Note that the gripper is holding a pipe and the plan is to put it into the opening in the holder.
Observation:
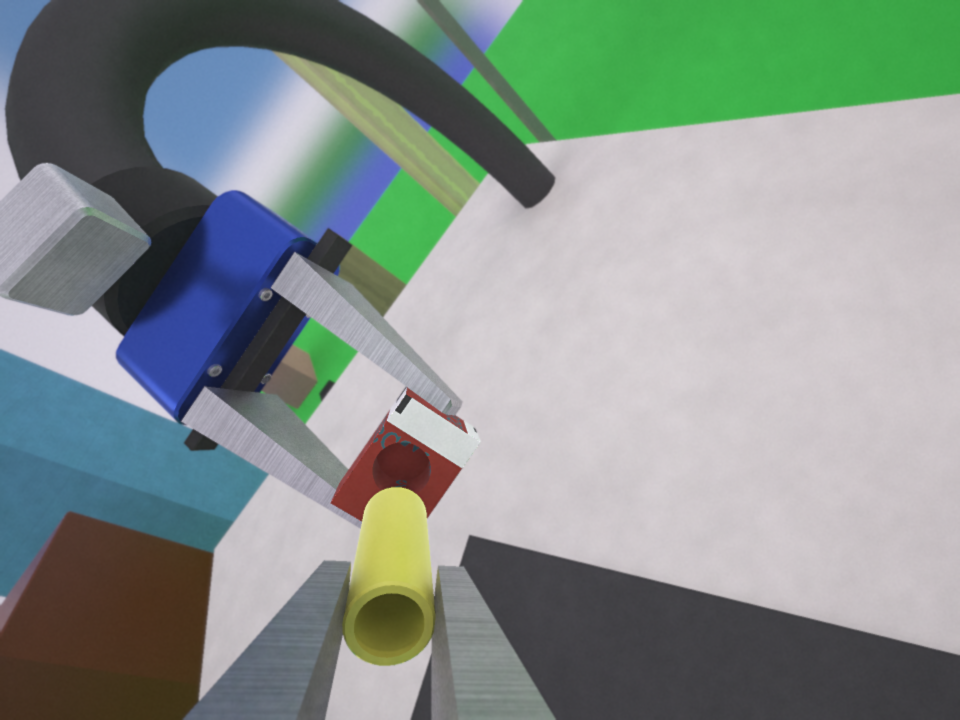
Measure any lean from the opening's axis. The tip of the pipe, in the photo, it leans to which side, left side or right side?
left
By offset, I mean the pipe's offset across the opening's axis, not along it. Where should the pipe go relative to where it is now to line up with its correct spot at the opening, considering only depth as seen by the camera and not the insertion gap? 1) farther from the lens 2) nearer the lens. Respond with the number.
2
